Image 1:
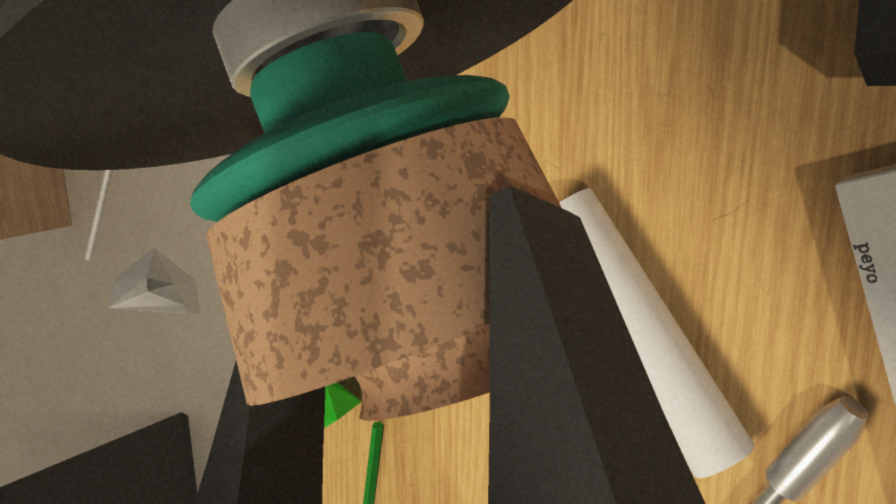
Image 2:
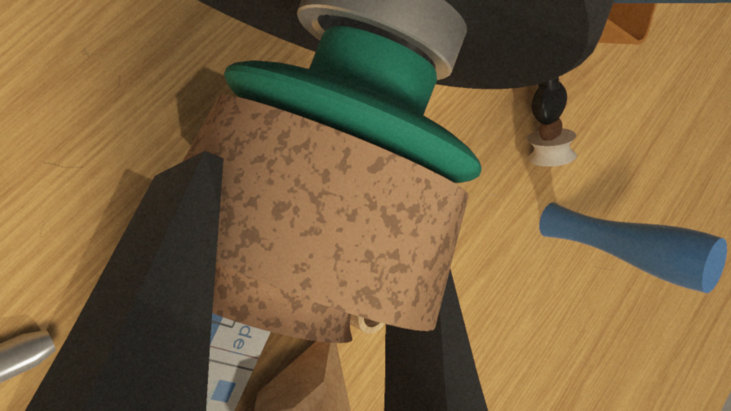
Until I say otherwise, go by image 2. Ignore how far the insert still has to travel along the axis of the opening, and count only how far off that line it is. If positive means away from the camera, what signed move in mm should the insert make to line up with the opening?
+2 mm
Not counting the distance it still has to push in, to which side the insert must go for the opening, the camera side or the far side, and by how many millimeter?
To the far side, 2 mm.
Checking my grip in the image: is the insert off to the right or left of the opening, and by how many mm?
Right, 2 mm
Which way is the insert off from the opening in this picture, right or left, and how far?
Right, 2 mm
